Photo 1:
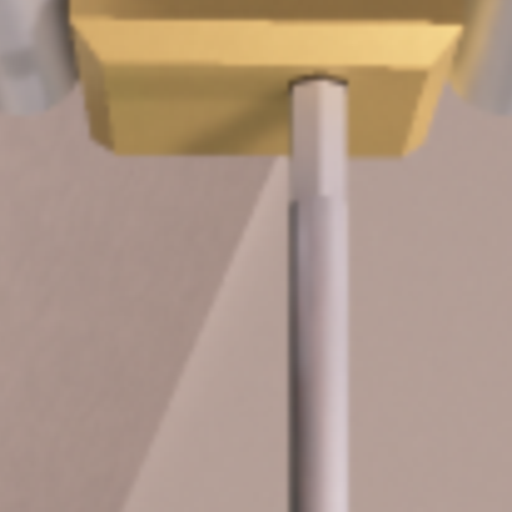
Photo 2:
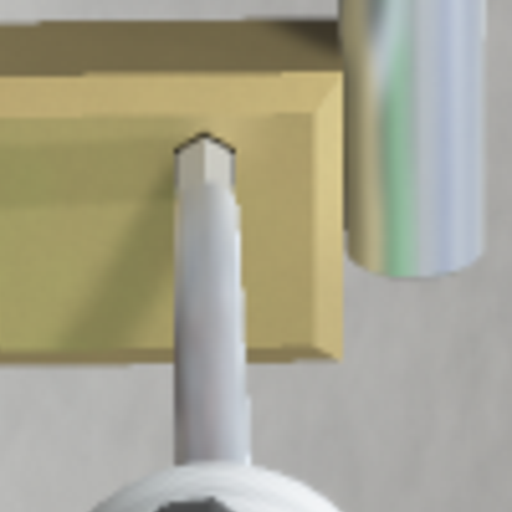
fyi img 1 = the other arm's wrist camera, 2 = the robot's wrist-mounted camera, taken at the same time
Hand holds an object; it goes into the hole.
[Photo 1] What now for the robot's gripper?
It's lined up and straight, so push it straight in.
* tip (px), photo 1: [317, 89]
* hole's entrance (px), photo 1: [317, 87]
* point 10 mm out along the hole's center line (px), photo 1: [318, 205]
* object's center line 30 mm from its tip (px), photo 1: [318, 444]
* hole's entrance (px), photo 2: [204, 166]
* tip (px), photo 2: [204, 167]
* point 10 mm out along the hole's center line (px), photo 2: [205, 212]
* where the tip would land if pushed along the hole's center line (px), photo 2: [204, 166]
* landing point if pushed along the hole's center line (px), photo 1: [317, 87]

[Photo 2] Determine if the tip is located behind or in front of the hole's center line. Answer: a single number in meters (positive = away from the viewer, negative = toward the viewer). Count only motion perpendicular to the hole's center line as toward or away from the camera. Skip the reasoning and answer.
0.0000
